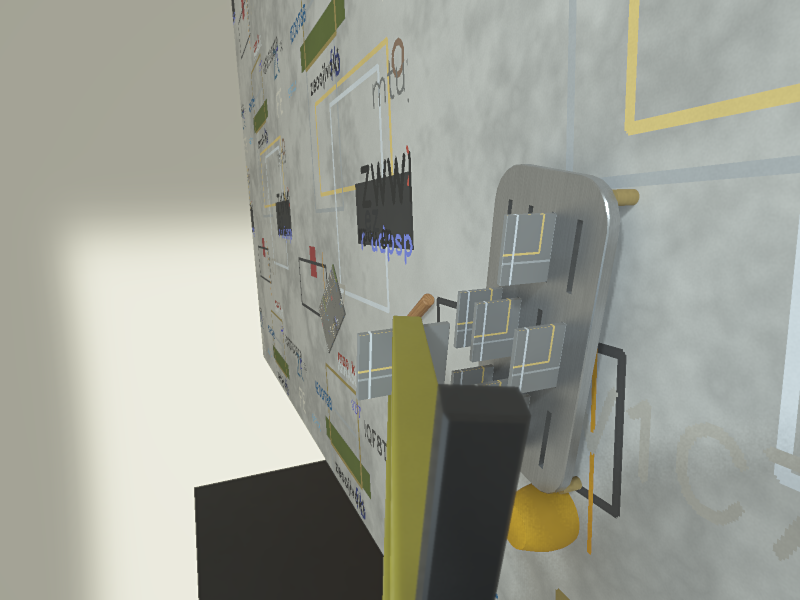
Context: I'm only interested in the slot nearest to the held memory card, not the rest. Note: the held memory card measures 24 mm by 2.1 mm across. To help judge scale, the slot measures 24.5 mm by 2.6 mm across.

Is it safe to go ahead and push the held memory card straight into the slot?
No. Turn the held memory card 3.2° counterclockwise, as seen from its back end. Then guide it straight in.
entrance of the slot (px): (536, 340)
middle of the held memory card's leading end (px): (446, 353)
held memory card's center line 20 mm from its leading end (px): (392, 362)
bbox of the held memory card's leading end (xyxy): [442, 321, 450, 385]
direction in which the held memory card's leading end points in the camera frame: [0.92, -0.12, 0.36]
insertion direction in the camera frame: [0.92, -0.11, 0.37]
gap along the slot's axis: 37 mm
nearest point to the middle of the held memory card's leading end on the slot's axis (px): (445, 353)
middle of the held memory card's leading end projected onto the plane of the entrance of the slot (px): (536, 340)
